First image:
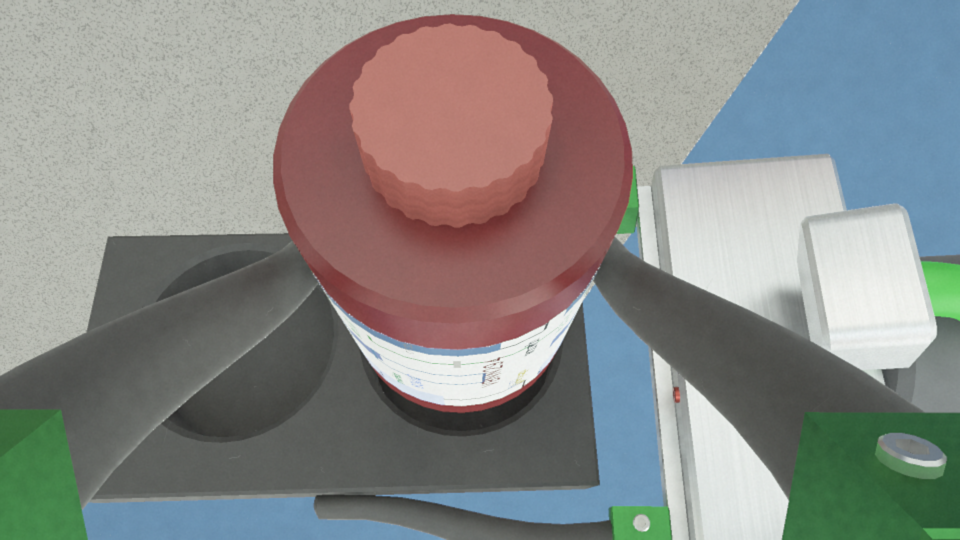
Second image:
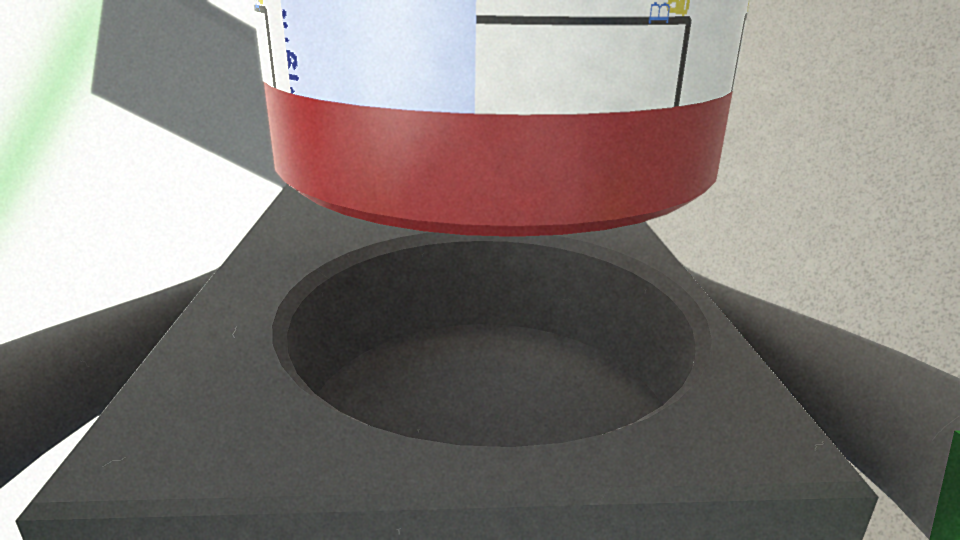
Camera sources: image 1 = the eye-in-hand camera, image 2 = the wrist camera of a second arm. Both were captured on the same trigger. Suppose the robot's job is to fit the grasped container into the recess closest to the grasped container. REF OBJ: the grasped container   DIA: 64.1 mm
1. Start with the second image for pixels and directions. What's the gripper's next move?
It's lined up and straight, so slide it straight in.
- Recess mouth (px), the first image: [461, 331]
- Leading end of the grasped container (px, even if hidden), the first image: [460, 309]
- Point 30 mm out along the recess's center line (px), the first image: [460, 303]
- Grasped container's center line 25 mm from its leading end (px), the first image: [459, 280]
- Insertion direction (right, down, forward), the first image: [-0.02, 0.38, 0.93]
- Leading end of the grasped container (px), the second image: [494, 163]
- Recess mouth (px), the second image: [491, 304]
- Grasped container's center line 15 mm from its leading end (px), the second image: [497, 60]
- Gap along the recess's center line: 2.43 cm
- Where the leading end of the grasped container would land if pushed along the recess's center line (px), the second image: [491, 304]
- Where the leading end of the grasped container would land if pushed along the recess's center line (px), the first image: [461, 331]
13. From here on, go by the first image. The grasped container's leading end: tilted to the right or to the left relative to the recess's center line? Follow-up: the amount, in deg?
0°
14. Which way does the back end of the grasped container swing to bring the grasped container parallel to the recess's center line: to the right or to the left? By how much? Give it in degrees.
0°
